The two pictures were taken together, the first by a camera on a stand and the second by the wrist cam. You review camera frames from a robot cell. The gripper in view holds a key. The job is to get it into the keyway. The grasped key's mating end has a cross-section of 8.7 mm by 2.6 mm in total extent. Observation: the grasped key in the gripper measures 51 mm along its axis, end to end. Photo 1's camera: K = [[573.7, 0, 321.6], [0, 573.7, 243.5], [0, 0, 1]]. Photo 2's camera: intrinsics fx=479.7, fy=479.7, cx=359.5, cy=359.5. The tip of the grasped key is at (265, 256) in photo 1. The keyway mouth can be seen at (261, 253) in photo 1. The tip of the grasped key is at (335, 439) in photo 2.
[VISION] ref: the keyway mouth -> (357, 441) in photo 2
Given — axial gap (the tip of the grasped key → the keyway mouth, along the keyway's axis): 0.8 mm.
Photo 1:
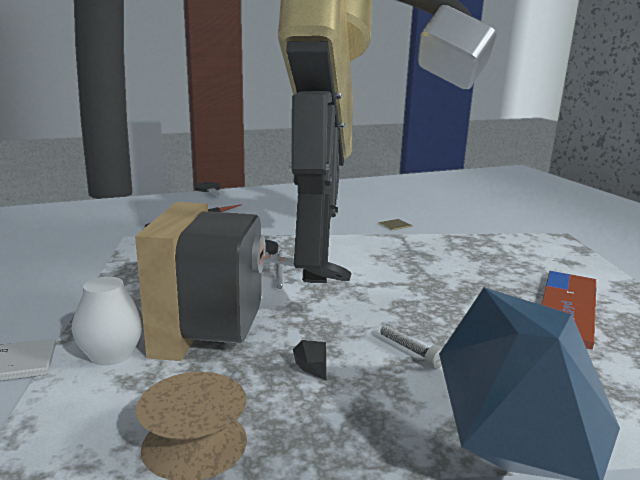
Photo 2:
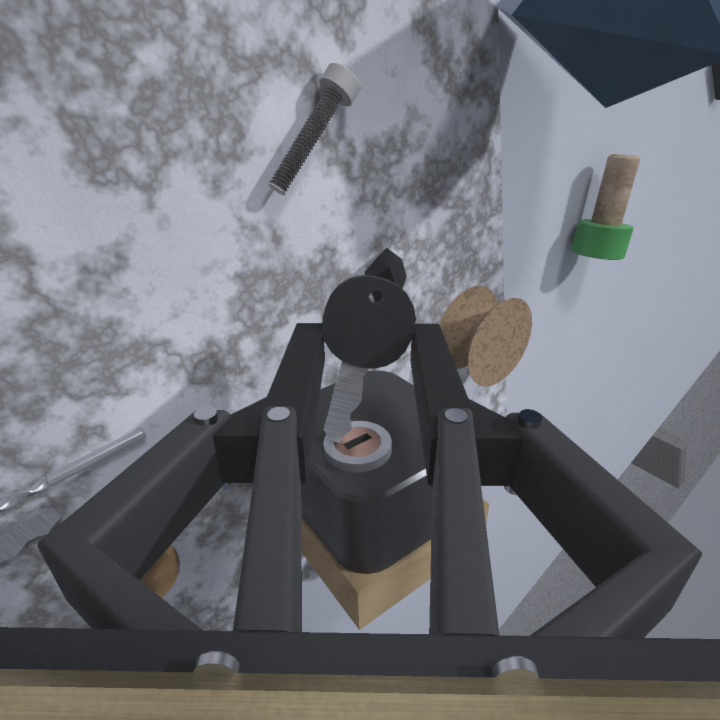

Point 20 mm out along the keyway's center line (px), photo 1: (297, 256)
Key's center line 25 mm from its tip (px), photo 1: (304, 265)
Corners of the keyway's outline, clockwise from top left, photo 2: (342, 444), (366, 433), (372, 437), (348, 449)
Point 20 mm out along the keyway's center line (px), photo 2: (355, 386)
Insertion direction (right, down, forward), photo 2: [0.03, 0.87, 0.48]
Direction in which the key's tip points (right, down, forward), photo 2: [-0.26, 0.92, 0.29]
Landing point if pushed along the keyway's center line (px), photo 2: (335, 441)
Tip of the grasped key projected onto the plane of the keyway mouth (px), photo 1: (263, 256)
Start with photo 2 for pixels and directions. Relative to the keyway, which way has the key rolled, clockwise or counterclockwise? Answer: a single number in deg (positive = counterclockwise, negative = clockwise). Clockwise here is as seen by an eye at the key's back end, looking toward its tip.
-37
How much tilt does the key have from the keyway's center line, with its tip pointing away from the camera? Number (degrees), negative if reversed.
-11
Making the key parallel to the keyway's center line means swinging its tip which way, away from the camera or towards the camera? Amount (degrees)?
11° away
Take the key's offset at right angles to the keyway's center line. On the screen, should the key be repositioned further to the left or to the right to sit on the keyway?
It should be repositioned further to the right.
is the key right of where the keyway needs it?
no
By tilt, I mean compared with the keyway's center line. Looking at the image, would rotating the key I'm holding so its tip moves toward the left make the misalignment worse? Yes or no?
Yes
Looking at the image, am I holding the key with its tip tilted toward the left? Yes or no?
Yes
